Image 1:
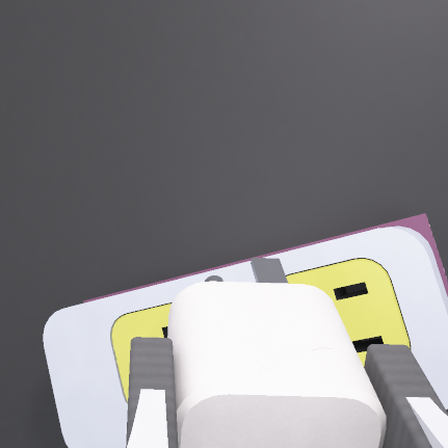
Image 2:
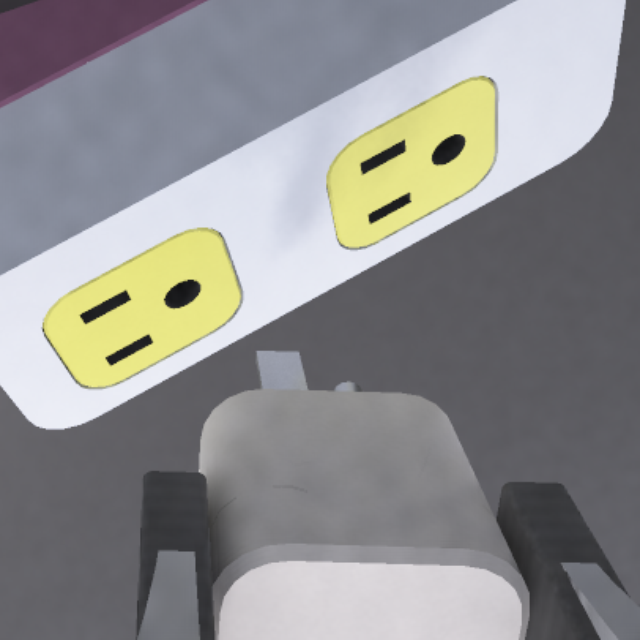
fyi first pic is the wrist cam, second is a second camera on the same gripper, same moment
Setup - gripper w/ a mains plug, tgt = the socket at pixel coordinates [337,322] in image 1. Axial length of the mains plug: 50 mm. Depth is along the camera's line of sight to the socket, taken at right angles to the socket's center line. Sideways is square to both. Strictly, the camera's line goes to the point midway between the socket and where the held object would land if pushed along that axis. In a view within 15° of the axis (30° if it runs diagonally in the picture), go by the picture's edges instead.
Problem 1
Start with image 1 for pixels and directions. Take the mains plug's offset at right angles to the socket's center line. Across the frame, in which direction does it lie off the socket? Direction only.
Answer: left

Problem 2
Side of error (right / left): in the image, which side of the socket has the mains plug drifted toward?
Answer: Left

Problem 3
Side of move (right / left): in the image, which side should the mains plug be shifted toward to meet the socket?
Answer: Right

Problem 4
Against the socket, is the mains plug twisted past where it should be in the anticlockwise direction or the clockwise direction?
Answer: clockwise

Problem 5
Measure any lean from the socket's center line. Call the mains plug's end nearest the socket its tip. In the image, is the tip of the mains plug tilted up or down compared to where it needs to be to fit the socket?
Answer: up

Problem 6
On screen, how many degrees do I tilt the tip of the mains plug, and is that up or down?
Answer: 25°, down

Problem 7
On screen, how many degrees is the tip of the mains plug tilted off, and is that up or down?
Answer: 25°, up

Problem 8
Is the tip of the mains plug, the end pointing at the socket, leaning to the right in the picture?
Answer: No

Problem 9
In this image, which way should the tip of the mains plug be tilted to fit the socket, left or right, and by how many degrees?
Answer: Right, 22 degrees

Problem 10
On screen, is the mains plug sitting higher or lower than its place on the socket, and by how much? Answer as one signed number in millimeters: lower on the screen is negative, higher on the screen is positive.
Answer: +9.7 mm

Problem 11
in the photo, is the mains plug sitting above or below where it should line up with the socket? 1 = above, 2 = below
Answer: 1

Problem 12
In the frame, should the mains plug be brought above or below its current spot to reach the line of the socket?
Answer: Below
